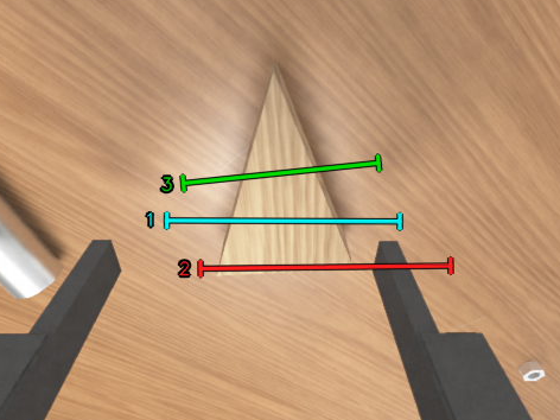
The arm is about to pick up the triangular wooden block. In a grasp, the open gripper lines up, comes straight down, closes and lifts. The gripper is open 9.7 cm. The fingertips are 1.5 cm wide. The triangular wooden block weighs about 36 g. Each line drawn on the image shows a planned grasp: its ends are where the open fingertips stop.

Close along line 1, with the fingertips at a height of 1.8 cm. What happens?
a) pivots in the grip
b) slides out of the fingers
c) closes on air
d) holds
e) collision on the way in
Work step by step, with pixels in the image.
Open fingertips: (166, 220) and (399, 221)
Way in: clear.
The fingers overlap it by 0.5 cm from their tips.
Width at the pads: 4.8 cm
Once gripped, the pads press on it about 20° from head-on.
Weight: about 36 g
Center of mass: (281, 205), 0.4 cm horizontally from the middle of where it's gripped
The pads can hold that.
Answer: d
